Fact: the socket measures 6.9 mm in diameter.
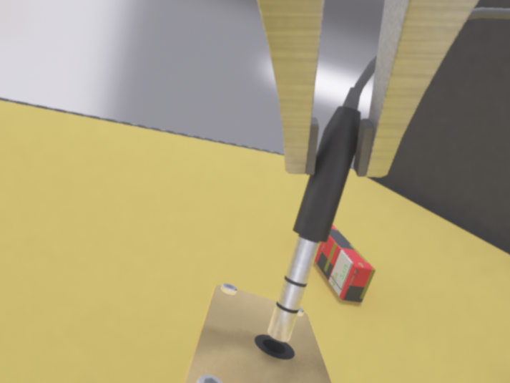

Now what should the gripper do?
It's lined up and straight, so guide it straight in.
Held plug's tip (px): (277, 338)
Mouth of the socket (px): (274, 346)
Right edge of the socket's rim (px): (286, 351)
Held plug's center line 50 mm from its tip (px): (331, 166)
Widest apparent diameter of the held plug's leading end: 16 px
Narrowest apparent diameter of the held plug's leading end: 7 px
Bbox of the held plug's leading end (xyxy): [269, 333, 285, 343]
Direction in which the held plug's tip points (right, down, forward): [-0.30, 0.96, 0.02]
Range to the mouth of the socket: 11.2 cm
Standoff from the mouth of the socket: 2.4 mm
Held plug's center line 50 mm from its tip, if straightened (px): (331, 166)
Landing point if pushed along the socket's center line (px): (274, 346)
